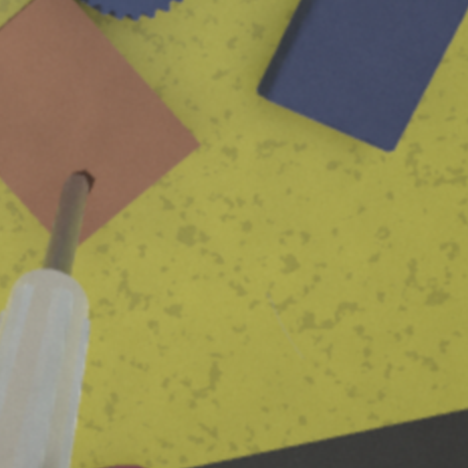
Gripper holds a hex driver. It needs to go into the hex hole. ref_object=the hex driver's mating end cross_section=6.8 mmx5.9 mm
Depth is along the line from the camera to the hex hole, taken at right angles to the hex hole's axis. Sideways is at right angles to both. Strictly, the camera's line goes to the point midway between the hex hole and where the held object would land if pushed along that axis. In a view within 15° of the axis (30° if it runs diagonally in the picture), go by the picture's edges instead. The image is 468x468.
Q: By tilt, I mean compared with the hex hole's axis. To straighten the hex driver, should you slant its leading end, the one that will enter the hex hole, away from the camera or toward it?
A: away
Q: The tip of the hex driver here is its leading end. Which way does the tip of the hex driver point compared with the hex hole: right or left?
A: Right
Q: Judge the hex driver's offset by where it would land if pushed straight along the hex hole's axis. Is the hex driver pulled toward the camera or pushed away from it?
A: pulled
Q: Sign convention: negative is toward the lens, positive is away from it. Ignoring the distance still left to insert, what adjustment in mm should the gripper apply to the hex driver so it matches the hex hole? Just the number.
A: 4.2
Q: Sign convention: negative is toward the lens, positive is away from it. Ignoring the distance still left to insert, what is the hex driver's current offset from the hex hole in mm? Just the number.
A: -4.2
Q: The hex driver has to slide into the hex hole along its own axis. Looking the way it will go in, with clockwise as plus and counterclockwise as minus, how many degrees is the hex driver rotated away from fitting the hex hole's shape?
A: +18°
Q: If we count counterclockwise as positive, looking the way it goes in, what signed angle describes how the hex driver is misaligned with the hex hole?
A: -18°
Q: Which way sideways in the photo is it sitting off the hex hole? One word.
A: left
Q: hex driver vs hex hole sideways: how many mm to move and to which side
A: 1.6 mm, right
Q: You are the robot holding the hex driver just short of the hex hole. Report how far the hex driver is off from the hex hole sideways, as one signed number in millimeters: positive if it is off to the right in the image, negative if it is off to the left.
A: -1.6 mm
